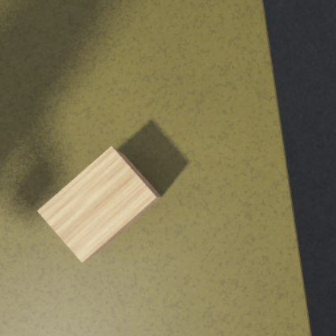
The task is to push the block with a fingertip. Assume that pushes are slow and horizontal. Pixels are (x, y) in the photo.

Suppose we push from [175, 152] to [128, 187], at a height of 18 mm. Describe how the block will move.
It slides along with almost no turn.
